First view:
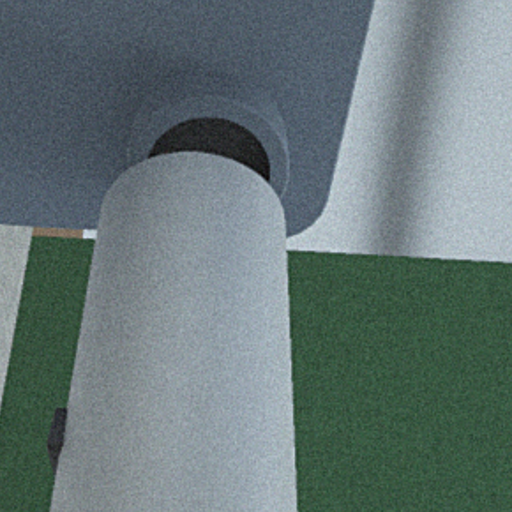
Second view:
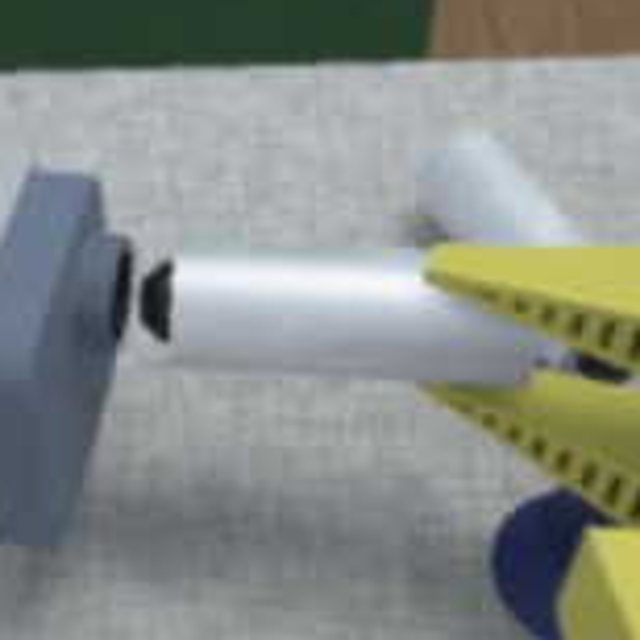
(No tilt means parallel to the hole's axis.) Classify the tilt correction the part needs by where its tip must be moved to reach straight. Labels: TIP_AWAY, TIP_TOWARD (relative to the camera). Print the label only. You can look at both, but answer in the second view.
TIP_AWAY
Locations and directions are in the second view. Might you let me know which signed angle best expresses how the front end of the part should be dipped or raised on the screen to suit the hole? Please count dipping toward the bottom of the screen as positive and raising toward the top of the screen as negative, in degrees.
-4°
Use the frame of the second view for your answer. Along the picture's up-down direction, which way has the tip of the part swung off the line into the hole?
Downward
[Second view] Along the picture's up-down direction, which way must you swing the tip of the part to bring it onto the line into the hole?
Upward
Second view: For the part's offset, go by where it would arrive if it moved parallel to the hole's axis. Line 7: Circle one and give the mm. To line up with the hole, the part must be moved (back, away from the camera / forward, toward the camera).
Forward, toward the camera, 2 mm
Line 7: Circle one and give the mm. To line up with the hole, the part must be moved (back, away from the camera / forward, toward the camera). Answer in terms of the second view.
Forward, toward the camera, 2 mm
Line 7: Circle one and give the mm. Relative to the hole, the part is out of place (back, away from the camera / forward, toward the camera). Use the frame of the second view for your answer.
Back, away from the camera, 2 mm
